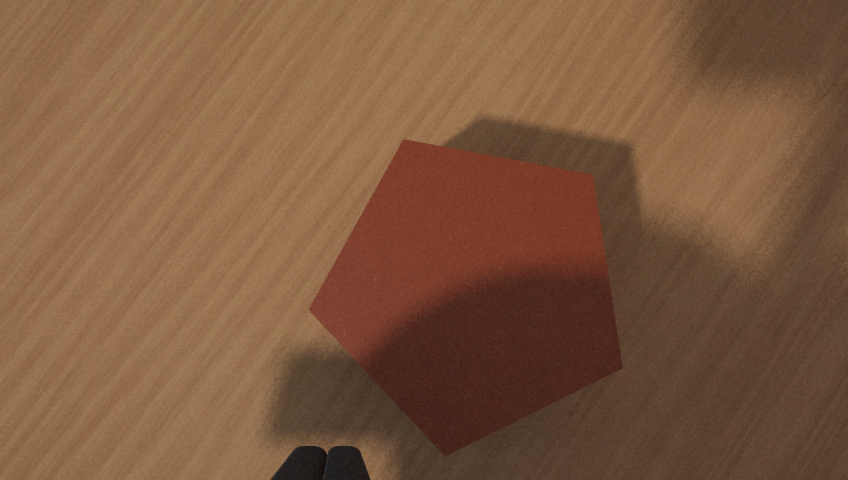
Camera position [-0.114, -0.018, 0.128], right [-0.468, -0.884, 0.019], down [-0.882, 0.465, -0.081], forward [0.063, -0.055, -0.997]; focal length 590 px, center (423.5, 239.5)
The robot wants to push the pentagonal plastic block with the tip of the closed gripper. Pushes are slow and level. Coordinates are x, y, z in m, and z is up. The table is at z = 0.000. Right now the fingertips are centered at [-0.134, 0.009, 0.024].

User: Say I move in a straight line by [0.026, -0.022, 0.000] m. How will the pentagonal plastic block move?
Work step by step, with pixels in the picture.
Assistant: The push goes from [327, 464] to [373, 268].
In the picture, it goes mostly up.
The center of mass is at [467, 287]. Projected to the push's height, it's at [472, 287].
The push's line passes left of the center of mass.
Pushing up, left of the center of mass, turns it clockwise.
Answer: It slides, and turns clockwise by about 30° (seen from above).
